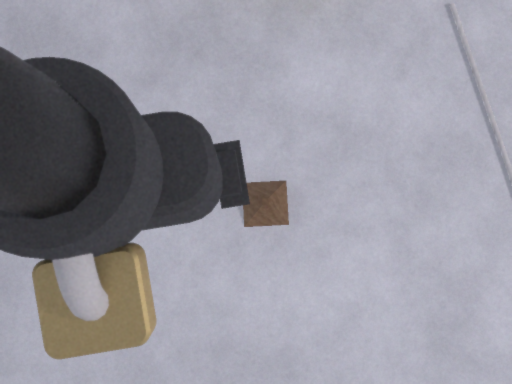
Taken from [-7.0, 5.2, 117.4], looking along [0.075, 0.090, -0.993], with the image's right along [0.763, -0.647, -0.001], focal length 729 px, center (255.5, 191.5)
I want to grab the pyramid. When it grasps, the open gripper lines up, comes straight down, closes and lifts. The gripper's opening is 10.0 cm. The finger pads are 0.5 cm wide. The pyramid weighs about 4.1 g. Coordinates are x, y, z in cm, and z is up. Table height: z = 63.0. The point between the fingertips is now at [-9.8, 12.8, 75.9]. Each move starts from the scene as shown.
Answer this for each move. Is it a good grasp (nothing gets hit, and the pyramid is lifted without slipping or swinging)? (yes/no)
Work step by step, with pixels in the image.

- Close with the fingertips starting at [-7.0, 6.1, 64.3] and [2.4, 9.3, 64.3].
Open fingertips: [249, 268] and [318, 151]
Their height above the table: 1.3 cm
Way in: clear.
Between the pads: nothing. They close 0.5 cm short of it.
Answer: no

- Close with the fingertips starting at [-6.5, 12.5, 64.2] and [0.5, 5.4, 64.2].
Open fingertips: [197, 196] and [333, 208]
Their height above the table: 1.2 cm
Way in: clear.
The fingers overlap it by 0.4 cm from their tips.
They meet a corner or a slope.
That's too steep for friction to hold.
Answer: no
